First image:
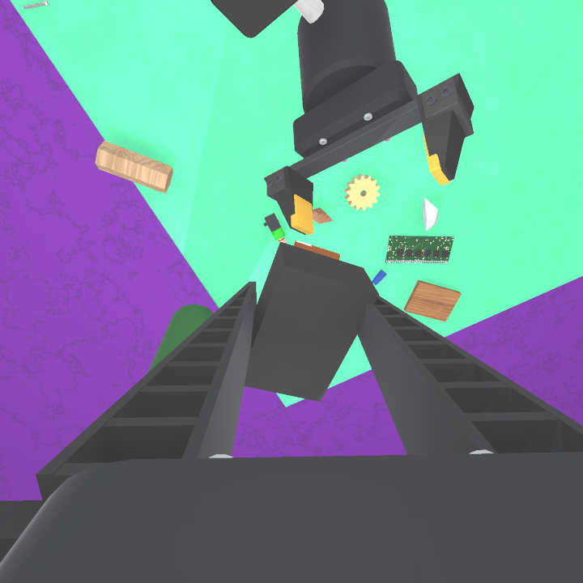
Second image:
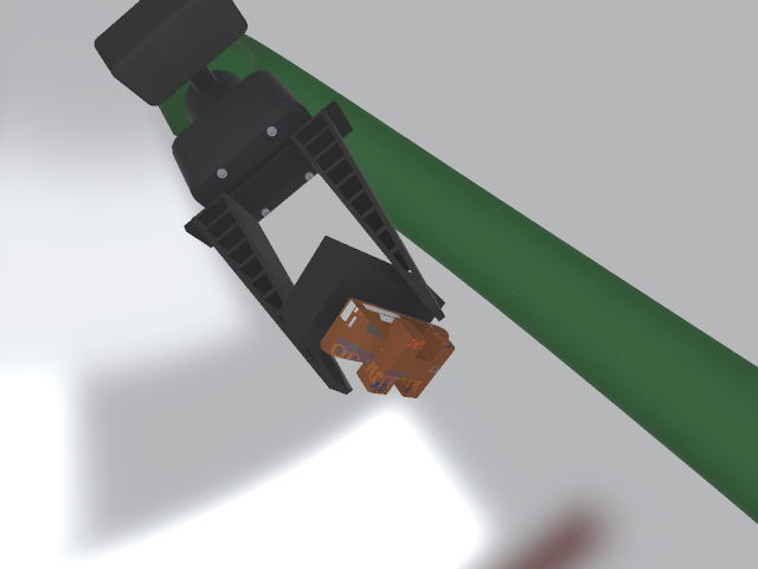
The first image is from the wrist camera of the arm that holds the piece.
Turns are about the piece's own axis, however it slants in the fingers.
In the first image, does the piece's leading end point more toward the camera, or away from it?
Away
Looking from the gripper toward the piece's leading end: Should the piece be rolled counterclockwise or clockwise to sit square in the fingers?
Counterclockwise
